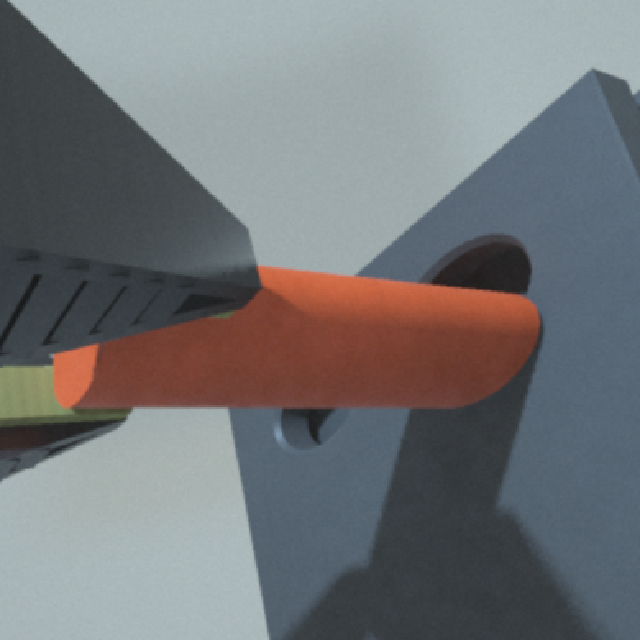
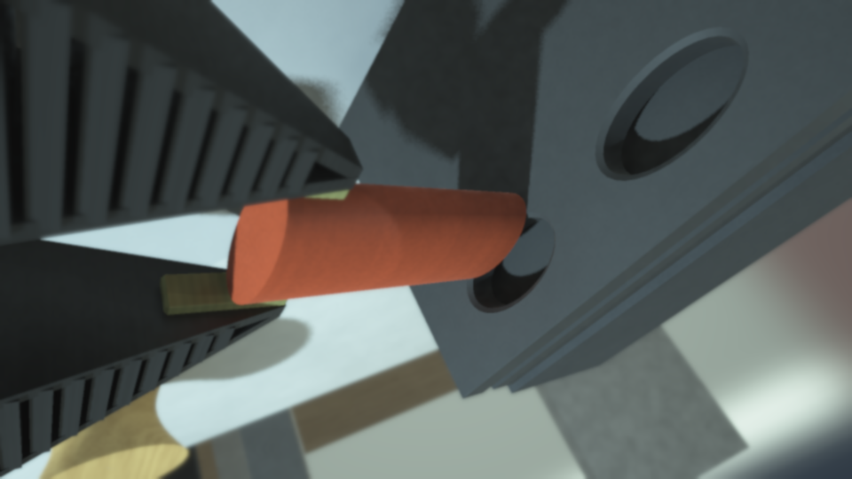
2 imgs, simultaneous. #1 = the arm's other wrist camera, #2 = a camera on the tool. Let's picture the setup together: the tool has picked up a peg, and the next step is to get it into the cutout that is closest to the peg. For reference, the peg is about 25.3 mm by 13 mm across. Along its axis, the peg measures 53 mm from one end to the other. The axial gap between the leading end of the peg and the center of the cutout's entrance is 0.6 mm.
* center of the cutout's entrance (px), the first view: x=458, y=304
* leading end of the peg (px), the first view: x=473, y=353
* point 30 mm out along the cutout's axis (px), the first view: x=277, y=291
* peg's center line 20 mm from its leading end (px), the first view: x=353, y=347
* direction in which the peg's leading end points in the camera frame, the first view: [0.84, 0.05, 0.54]
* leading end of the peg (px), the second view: x=486, y=237
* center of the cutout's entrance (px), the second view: x=507, y=264
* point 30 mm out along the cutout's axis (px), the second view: x=393, y=272
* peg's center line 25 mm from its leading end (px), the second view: x=398, y=240
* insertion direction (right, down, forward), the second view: [0.77, -0.01, 0.64]
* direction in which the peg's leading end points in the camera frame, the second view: [0.73, -0.02, 0.68]
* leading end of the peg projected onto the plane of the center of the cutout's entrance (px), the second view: x=488, y=237
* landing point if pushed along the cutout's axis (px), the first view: x=477, y=353
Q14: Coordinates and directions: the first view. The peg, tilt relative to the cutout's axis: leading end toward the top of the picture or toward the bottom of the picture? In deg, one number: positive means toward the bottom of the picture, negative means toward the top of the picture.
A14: 1
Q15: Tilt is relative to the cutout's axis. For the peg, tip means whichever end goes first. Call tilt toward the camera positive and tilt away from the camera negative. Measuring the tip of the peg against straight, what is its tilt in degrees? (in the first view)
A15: +3°
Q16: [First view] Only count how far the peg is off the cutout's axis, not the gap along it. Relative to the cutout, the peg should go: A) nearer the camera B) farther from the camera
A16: B
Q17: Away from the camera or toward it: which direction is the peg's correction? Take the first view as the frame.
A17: Away from the camera.
